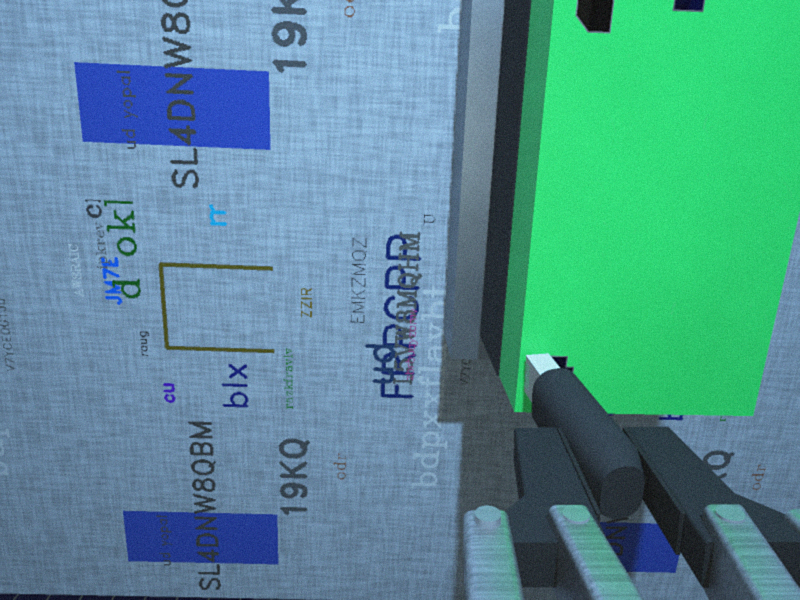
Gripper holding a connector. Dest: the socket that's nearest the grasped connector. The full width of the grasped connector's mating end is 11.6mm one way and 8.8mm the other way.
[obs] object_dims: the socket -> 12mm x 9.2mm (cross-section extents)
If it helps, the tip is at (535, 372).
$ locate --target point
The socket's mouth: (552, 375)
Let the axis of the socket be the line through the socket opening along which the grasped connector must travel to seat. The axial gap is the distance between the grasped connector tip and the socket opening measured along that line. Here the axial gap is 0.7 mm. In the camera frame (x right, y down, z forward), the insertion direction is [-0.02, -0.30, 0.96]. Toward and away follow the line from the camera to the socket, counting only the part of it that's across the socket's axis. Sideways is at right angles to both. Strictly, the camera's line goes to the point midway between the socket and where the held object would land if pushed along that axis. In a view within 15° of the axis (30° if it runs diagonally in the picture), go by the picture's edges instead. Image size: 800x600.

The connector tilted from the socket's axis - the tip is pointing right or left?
Left

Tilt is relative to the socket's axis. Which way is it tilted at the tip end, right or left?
left

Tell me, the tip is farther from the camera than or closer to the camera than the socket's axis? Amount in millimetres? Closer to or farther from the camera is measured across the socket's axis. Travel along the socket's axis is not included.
4.1 mm closer

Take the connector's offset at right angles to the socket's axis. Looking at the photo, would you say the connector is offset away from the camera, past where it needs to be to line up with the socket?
No

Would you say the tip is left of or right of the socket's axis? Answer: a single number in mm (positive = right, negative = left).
-3.6

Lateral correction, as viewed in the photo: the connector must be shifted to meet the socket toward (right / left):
Right

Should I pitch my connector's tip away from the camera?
Yes.

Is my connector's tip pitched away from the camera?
No.

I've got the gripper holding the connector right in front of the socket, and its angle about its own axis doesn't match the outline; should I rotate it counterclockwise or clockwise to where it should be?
Rotate it 3° clockwise.

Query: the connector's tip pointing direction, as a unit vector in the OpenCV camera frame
[-0.11, -0.34, 0.93]

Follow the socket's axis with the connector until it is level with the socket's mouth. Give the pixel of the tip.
(535, 370)

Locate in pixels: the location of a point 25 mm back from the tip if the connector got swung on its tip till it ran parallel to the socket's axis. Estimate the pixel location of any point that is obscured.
(559, 413)

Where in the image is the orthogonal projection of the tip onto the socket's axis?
(553, 376)
